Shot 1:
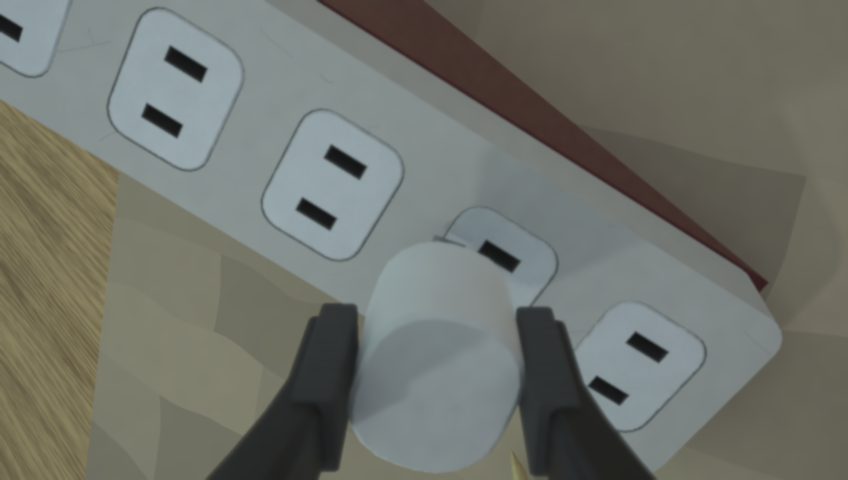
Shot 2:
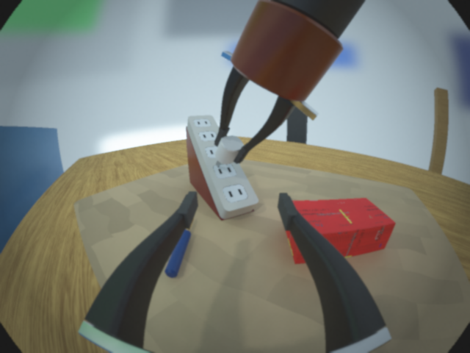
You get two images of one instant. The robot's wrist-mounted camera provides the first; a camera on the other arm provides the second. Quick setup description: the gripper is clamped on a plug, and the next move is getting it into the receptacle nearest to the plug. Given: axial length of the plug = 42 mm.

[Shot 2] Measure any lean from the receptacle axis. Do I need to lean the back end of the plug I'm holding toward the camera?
No.
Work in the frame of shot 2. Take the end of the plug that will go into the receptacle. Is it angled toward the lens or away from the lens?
Away from the lens
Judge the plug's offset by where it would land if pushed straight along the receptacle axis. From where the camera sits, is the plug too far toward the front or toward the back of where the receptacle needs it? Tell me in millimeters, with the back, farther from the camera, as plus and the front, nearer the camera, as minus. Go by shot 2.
+6.0 mm
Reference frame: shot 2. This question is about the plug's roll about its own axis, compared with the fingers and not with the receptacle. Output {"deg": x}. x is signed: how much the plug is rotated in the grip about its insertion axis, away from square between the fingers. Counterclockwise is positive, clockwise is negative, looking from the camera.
{"deg": -19}
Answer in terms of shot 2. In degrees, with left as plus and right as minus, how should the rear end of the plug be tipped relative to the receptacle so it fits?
+7°
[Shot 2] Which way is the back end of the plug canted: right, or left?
It's canted right.
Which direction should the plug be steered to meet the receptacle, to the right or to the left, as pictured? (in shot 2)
It should be steered to the right.
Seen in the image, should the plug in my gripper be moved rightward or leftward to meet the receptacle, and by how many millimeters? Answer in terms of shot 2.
Rightward, 6.7 mm
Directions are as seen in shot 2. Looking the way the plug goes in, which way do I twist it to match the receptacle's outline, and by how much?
Clockwise, 11°
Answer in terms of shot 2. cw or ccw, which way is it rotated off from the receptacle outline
ccw
